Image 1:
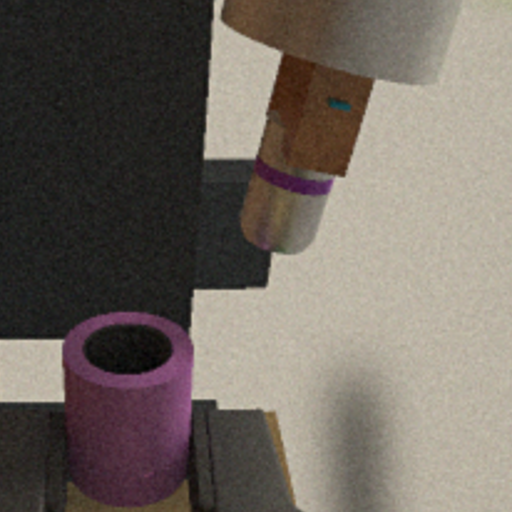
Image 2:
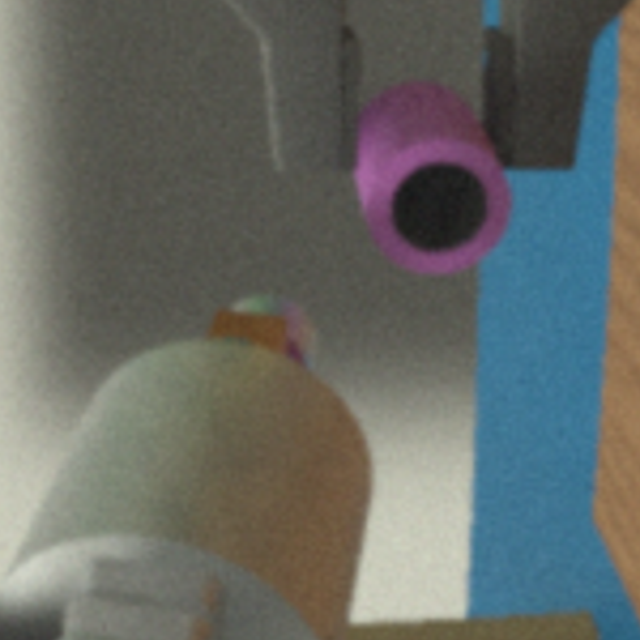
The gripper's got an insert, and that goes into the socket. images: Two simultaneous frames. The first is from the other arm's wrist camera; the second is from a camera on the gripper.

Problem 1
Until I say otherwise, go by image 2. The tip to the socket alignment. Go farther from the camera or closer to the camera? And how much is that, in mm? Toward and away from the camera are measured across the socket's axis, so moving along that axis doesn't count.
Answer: 6.4 mm closer
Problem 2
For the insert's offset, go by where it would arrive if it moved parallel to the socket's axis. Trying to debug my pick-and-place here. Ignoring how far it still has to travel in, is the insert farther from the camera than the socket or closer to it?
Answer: Farther
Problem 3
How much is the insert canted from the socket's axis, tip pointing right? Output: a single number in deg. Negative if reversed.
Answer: 12
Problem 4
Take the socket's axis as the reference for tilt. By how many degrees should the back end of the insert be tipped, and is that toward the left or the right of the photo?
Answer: 12°, toward the right.
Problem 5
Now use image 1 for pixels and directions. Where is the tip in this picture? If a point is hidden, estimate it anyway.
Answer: (274, 238)
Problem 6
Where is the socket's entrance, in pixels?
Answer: (127, 347)
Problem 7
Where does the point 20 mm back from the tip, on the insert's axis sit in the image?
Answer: (309, 117)
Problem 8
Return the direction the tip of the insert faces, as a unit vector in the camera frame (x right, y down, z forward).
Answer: [-0.20, 0.89, 0.40]
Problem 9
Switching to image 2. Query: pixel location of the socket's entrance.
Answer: (439, 207)
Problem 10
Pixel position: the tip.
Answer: (271, 330)
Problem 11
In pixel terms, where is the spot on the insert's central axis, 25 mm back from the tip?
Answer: (235, 438)
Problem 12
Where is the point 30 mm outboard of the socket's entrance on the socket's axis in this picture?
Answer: (477, 313)
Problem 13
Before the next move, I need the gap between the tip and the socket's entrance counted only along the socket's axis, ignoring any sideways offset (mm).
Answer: 11.9
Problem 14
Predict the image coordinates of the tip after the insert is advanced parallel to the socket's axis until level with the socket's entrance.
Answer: (267, 288)
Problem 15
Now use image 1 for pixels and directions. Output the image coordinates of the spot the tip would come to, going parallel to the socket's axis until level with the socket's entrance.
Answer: (268, 304)
